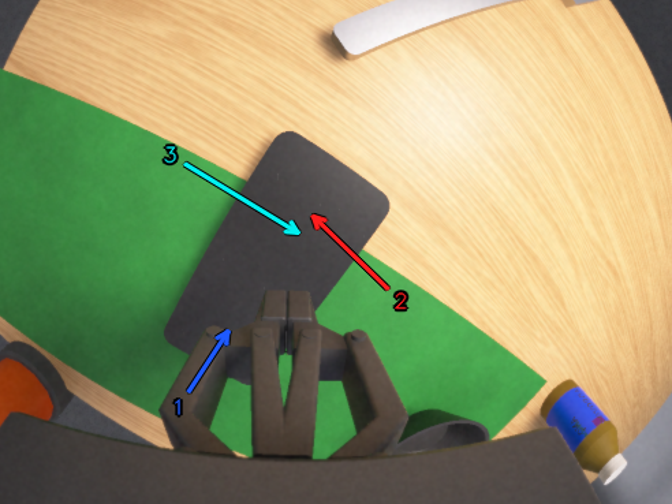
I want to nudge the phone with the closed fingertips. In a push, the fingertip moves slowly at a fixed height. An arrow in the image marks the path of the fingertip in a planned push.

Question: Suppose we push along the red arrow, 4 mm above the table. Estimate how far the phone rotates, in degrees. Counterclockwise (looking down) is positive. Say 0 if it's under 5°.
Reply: 25
